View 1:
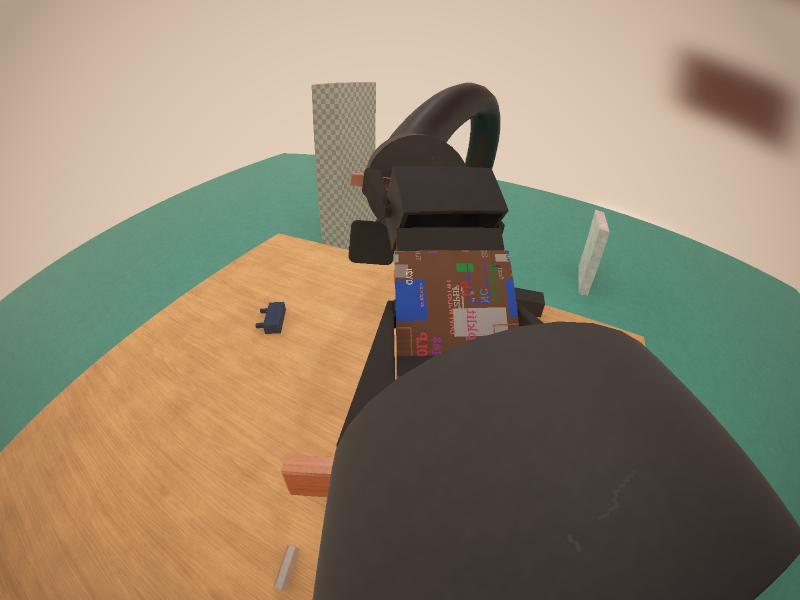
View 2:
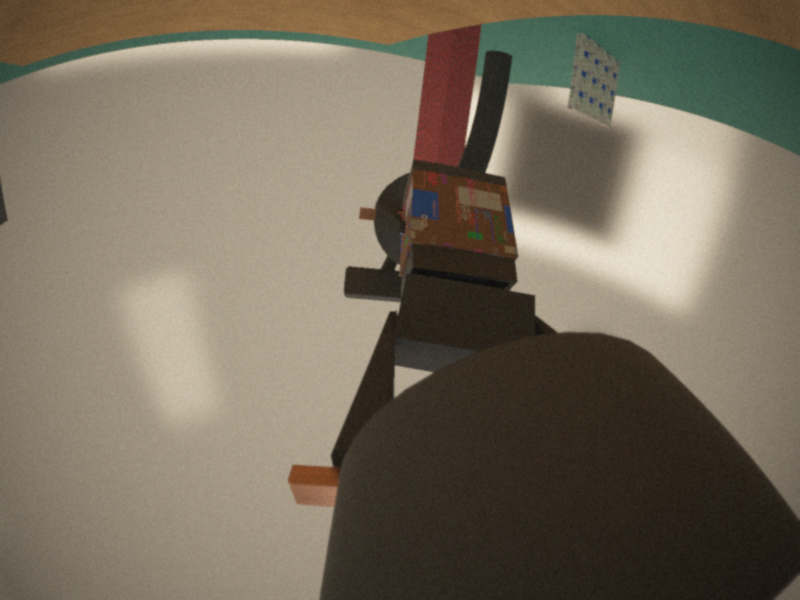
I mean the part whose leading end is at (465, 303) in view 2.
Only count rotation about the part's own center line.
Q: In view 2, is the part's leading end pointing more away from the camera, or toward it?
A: Away

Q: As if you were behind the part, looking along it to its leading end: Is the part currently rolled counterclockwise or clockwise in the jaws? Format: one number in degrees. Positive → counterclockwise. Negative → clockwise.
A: -0.5

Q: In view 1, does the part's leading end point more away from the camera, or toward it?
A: Toward

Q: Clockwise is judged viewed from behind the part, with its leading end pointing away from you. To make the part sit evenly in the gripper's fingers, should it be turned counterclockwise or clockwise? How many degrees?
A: Counterclockwise, 0.5°

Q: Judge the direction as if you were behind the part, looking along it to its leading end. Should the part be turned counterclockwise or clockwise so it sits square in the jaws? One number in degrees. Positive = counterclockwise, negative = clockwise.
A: 0.5
